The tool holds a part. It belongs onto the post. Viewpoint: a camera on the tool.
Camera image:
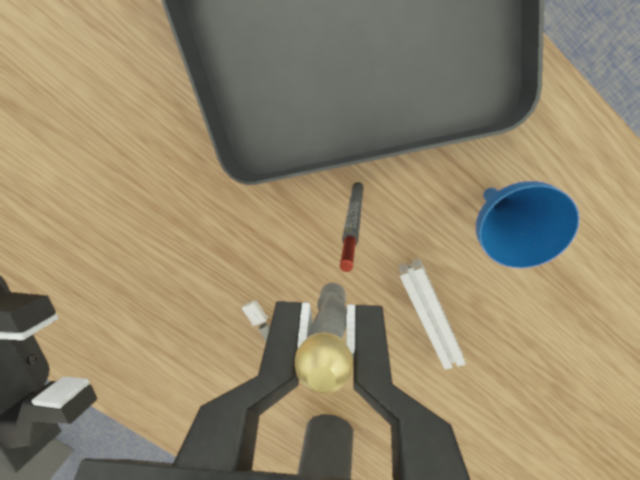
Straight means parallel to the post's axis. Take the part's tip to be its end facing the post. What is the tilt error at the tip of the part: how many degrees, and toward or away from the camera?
14° away from the camera
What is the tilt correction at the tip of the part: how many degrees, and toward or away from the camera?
14° toward the camera
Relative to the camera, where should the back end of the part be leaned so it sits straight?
Away from the camera
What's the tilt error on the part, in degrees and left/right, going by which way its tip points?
2° left
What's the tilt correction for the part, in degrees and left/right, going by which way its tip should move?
2° right
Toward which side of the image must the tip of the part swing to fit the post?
Right
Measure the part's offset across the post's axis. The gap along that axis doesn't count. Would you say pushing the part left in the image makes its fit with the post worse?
Yes
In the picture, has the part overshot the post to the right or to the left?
It has overshot to the left.
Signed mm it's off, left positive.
3.8 mm
